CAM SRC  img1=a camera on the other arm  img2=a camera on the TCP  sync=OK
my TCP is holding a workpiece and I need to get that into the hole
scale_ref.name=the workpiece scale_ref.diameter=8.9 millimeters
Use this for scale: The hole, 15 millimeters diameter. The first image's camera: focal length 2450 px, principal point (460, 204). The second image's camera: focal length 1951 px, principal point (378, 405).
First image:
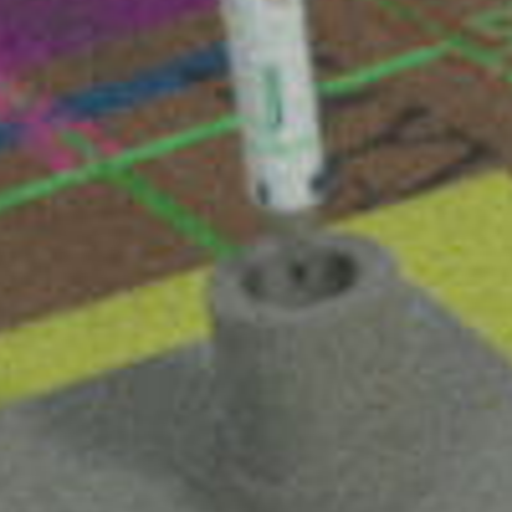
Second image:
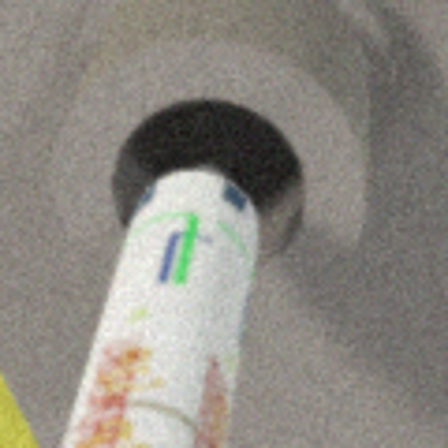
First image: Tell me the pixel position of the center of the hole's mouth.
(301, 276)

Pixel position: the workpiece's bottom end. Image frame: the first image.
(300, 284)

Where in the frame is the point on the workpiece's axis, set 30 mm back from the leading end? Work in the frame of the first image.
(269, 61)

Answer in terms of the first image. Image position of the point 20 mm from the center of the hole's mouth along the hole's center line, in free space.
(280, 131)

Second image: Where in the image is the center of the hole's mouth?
(209, 191)

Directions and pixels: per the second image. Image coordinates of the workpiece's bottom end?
(210, 165)

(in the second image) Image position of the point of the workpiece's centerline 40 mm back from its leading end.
(152, 414)

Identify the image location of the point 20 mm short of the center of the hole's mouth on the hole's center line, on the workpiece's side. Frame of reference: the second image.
(184, 301)

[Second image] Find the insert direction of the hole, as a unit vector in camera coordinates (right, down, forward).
[0.01, -0.47, 0.88]

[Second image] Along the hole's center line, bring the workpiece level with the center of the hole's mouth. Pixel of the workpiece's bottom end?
(211, 164)

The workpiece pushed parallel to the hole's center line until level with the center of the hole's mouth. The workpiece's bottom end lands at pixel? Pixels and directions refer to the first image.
(300, 285)

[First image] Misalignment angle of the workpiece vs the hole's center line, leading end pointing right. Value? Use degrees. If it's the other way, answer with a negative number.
0

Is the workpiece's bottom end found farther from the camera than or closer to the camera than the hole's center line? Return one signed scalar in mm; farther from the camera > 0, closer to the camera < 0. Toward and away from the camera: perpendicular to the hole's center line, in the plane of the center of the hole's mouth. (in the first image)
-2.2

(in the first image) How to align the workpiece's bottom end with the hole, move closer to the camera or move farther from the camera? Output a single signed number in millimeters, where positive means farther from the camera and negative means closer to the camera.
2.2
